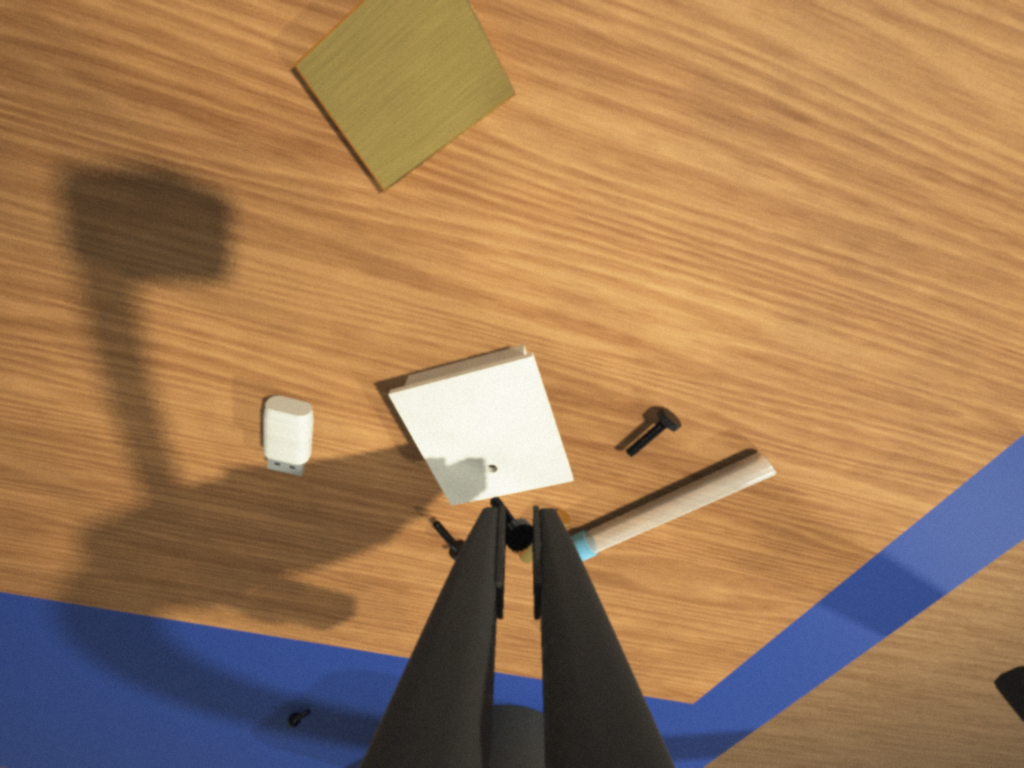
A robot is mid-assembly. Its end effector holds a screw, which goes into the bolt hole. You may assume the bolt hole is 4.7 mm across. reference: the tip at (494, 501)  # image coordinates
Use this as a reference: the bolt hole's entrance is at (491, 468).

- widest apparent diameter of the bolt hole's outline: 12 px
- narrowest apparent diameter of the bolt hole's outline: 9 px
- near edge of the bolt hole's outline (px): (492, 464)
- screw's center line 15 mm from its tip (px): (510, 523)
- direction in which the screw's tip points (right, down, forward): [-0.37, -0.24, 0.90]
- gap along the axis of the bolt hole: 19.8 mm
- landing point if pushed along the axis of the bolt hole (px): (497, 461)
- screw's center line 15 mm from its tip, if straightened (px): (492, 537)
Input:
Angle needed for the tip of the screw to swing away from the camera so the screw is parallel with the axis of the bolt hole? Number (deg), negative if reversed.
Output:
-20
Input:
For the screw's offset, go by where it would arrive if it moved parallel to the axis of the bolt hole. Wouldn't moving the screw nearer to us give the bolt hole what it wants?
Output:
No
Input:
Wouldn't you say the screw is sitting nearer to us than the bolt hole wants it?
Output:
Yes
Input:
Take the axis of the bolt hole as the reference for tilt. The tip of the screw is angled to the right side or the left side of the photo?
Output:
It is angled to the left side.
